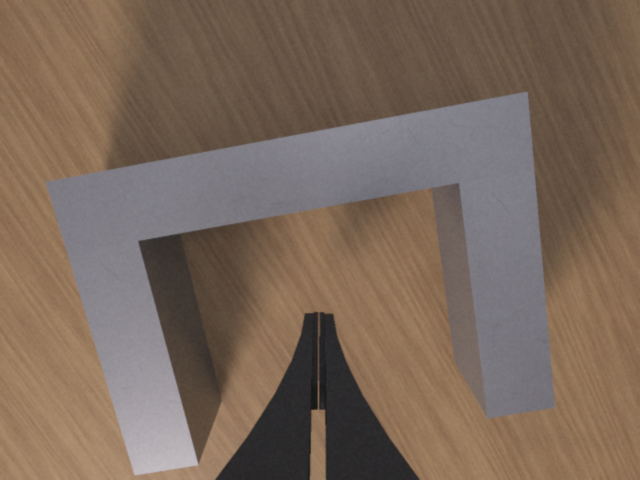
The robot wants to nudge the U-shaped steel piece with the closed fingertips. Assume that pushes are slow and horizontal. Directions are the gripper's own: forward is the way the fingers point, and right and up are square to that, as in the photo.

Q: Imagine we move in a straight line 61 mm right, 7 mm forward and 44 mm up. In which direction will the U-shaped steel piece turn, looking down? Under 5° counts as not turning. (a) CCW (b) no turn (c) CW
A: a
